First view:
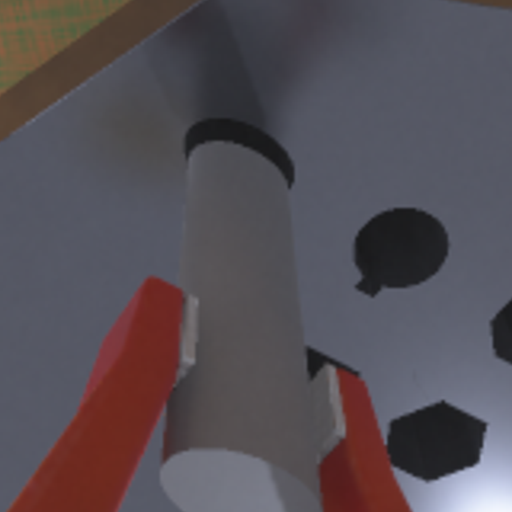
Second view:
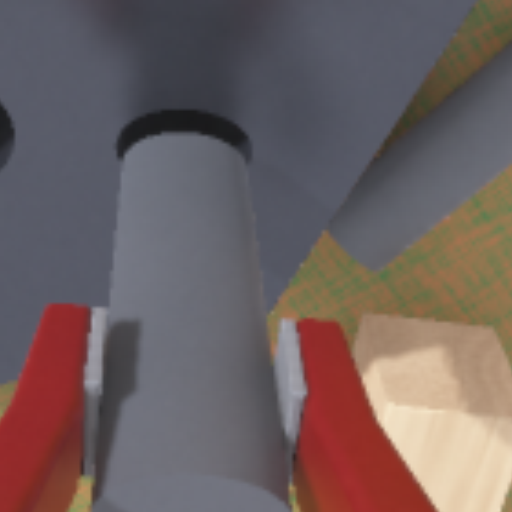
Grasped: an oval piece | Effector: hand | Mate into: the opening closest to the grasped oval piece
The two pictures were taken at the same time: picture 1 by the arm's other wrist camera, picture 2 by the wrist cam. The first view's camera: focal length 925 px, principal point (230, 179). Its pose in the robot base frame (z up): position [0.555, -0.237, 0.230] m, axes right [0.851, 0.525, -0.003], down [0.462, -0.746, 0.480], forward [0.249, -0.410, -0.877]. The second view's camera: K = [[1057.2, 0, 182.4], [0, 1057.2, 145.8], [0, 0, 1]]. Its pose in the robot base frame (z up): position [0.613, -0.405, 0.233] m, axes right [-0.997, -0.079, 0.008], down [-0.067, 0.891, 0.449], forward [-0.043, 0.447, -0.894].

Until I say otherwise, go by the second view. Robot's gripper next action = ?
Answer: It's lined up and straight, so push it straight in.
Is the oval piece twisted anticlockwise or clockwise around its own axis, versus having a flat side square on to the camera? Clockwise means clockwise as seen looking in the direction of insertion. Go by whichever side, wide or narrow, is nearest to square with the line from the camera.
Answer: Clockwise
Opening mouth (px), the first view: (239, 160)
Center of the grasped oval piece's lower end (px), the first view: (239, 177)
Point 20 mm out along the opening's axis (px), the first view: (240, 207)
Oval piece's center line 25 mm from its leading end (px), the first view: (239, 242)
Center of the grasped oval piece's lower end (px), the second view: (184, 166)
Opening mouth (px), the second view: (184, 149)
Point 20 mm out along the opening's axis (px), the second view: (185, 202)
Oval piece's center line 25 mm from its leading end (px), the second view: (186, 238)
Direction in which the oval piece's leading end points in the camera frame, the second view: [-0.01, -0.45, 0.89]
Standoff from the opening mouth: 7.3 mm
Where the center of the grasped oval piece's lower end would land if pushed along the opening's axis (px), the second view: (184, 148)
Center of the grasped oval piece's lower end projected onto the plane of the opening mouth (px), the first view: (239, 161)
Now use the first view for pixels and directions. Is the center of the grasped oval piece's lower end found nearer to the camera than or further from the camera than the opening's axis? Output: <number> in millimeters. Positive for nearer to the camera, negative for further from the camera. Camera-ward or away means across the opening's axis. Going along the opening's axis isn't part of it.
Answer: -0.2
